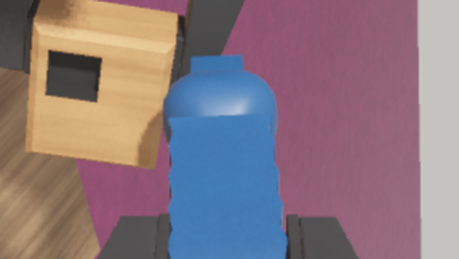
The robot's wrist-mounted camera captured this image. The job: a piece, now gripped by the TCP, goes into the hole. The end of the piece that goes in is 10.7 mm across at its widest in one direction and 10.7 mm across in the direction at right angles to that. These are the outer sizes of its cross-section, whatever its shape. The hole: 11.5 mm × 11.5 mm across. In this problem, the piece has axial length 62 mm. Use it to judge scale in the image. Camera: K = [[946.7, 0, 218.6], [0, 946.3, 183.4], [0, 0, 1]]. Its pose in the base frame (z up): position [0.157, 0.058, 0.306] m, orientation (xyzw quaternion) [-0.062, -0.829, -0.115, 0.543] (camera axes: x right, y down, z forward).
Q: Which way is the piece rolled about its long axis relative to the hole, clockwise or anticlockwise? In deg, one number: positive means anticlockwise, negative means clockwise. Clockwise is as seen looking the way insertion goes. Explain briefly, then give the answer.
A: Across its tip, its midline runs from [193, 76] to [241, 74]
Matched to the hole, that would run from [193, 72] to [240, 78]
So it's rolled about 12° anticlockwise
=> 12
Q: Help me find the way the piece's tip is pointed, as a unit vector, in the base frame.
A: [-0.80, -0.45, -0.40]
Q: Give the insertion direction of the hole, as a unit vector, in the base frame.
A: [-0.85, -0.37, -0.39]
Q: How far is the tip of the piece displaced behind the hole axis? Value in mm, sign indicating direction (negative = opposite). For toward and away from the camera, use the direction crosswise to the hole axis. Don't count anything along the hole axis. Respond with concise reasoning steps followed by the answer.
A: Tip at [217, 75], hole at [73, 76]
Gap along the axis ≈ 0.8 mm
Pushed straight in, it lands at [217, 73]
Its miss has a component of 20.3 px toward the viewer
Scale that way ≈ 4.04 px/mm
Offset = 20.3 / 4.04 = 5.0 mm
=> -5.0
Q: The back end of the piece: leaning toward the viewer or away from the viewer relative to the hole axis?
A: Away
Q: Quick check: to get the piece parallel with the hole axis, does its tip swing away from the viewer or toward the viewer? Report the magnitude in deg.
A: Away, 5°
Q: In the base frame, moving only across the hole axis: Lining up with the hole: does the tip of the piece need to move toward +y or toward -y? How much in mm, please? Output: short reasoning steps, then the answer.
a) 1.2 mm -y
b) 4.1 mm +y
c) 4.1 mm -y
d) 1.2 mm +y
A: Move to the right ≈ -30.6 mm, along [-0.45, 0.11, 0.89]
Move away from the viewer ≈ 5.0 mm, along [-0.28, 0.92, -0.26]
y: -30.6 × 0.11 + 5.0 × 0.92 = 1.2 mm
=> d
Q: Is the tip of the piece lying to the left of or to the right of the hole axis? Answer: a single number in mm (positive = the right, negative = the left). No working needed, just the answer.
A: 30.6
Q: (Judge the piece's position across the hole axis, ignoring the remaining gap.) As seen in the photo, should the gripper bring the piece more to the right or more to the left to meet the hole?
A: It should bring it more to the left.
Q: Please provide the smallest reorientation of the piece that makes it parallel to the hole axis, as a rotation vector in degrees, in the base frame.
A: [2, 2, -5]
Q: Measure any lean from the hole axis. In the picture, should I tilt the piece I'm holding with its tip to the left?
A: No
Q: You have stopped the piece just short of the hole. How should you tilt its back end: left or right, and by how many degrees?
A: Left, 2°
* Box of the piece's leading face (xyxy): [192, 54, 241, 96]
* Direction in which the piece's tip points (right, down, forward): [-0.03, -0.67, 0.74]
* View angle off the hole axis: 31°
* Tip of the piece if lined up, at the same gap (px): [72, 78]
